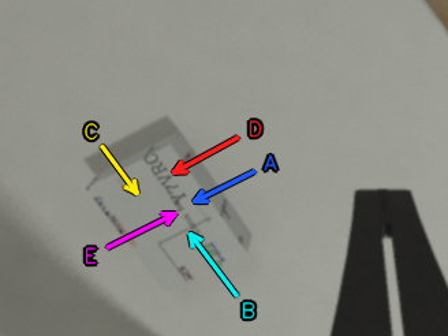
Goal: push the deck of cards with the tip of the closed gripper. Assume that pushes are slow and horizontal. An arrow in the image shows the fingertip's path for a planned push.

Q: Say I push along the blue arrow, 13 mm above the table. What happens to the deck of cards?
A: It slides along with almost no turn.
